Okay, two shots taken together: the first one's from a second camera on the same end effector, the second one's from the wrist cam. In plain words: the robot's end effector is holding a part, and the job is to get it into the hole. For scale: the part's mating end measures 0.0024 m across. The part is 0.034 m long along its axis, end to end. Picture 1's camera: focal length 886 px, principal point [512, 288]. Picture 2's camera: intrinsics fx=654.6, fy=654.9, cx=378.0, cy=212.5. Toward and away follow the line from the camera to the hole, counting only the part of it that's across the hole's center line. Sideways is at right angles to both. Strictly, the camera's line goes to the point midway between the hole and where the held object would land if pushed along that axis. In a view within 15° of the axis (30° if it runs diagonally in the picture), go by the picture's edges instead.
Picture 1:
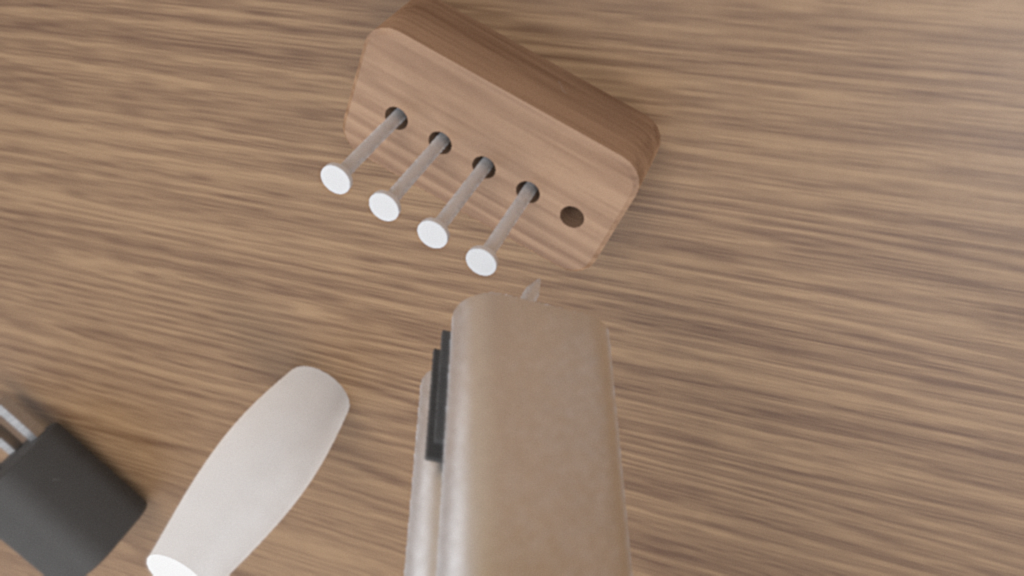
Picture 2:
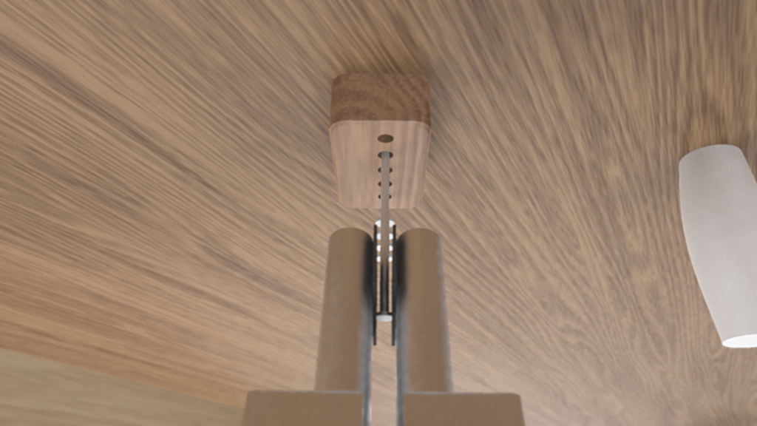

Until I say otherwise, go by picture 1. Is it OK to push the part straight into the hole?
Yes. It's lined up and straight, so slide it straight in.
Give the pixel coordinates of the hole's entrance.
[571, 217]
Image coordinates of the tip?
[539, 278]
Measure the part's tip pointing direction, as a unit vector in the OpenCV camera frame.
[0.36, -0.59, 0.72]
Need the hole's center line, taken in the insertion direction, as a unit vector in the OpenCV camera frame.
[0.36, -0.59, 0.72]
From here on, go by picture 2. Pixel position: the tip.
[385, 197]
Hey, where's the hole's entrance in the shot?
[385, 138]
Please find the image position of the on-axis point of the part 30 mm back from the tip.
[384, 304]
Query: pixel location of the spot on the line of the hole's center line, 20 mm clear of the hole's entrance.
[385, 202]
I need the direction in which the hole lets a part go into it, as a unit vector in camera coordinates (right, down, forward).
[0.01, -0.91, 0.42]
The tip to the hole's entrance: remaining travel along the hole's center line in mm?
18.8 mm
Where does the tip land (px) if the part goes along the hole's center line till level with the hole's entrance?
[385, 137]
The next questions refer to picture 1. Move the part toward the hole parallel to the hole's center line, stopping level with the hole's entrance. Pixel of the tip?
[574, 218]
